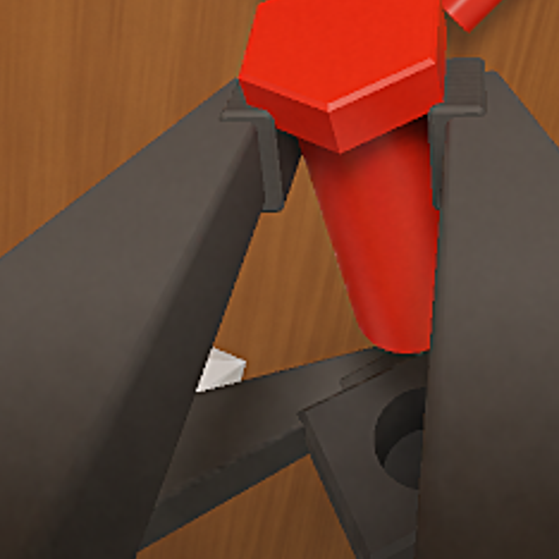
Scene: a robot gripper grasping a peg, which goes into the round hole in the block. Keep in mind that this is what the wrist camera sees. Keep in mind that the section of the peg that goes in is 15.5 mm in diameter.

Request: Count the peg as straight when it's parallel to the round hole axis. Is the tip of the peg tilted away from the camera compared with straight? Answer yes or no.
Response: no

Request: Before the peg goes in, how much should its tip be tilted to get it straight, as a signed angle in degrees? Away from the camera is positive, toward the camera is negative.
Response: +3°

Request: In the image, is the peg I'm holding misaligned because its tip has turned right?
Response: Yes

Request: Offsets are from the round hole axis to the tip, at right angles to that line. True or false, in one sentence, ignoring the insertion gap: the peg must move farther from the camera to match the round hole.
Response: False, it must not move farther from the camera.

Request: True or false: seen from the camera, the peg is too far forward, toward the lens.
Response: False
